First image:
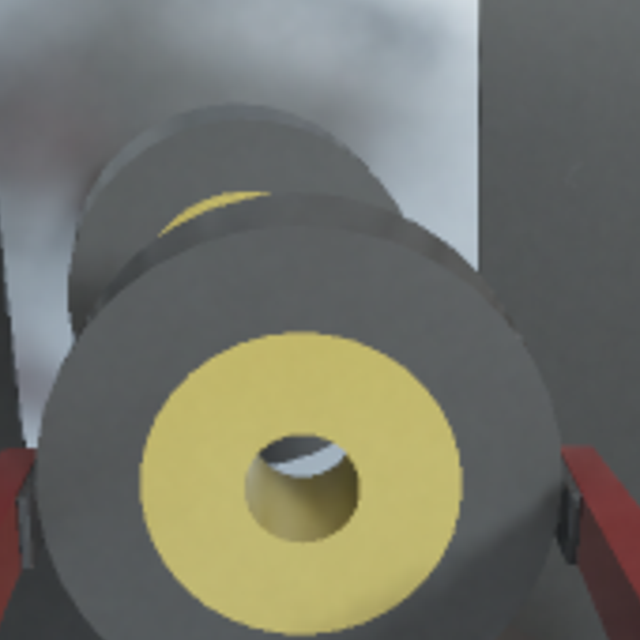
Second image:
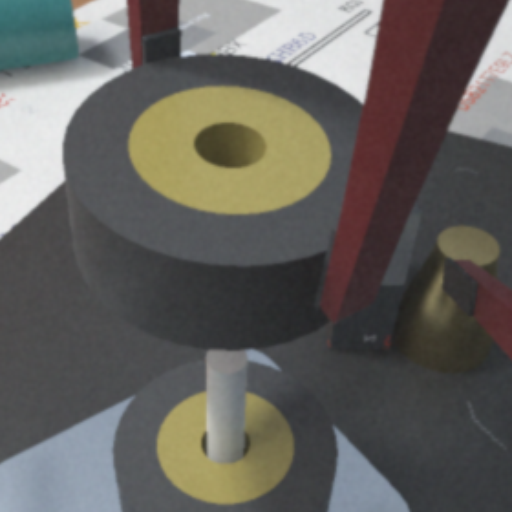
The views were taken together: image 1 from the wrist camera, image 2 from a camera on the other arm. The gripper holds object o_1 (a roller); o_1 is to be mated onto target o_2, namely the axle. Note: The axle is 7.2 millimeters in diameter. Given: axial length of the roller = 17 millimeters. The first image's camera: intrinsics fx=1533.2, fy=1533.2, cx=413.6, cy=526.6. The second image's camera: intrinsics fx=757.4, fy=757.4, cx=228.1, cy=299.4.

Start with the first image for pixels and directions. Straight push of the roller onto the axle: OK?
No. Tilt the roller's back end 5° to the right, pivoting on its leading end. Shift the roller 1.4 mm to the left. Then slide it straight on.

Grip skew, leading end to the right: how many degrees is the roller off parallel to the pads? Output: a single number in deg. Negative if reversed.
0
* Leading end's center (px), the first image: (301, 427)
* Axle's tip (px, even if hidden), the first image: (264, 354)
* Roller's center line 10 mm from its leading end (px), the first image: (302, 462)
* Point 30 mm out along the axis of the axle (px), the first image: (290, 441)
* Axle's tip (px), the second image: (226, 357)
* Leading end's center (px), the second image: (223, 236)
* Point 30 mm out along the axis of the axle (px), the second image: (229, 220)
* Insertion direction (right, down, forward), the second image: [-0.01, 0.71, 0.70]
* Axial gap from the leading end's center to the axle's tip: 26.0 mm
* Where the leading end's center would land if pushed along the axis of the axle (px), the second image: (222, 352)
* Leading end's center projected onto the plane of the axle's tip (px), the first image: (277, 354)

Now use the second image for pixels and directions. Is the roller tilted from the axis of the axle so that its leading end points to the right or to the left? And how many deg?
3° left

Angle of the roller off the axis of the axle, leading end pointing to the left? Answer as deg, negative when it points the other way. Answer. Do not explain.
+3

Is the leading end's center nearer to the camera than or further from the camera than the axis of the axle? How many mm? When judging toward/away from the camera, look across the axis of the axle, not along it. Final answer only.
1.2 mm further
